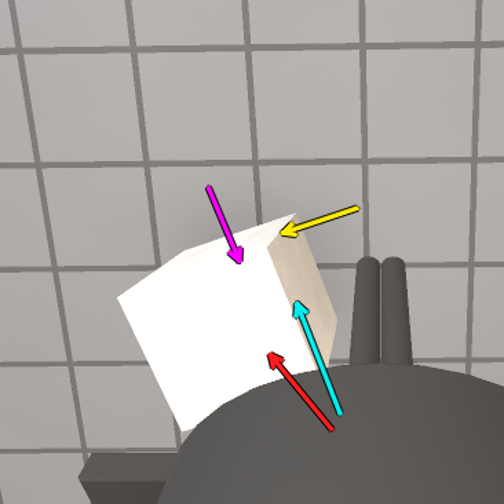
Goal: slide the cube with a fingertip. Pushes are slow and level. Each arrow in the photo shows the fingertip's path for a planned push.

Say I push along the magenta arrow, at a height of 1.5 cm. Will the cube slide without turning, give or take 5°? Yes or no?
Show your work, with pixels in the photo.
The push goes from (208, 187) to (239, 260).
In the photo, it goes mostly down.
The center of mass is at (245, 310). Projected to the push's height, it's at (254, 297).
The push's line passes through the center of mass.
Pushing down, through the center of mass, slides it with almost no turn.
Answer: Yes
